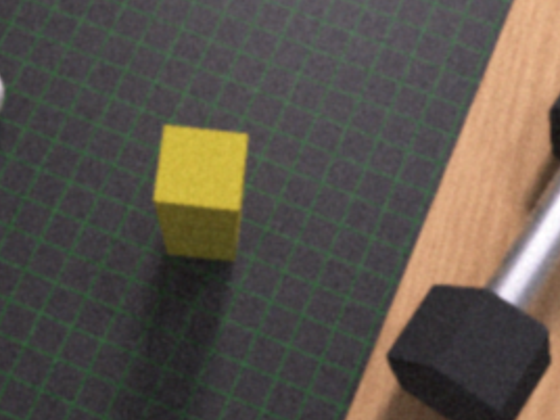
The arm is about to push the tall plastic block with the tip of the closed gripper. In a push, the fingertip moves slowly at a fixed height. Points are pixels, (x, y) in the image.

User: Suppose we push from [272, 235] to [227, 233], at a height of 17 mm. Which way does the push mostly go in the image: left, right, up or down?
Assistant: left

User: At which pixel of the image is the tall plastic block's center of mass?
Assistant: [203, 200]

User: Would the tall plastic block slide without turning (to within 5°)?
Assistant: No.
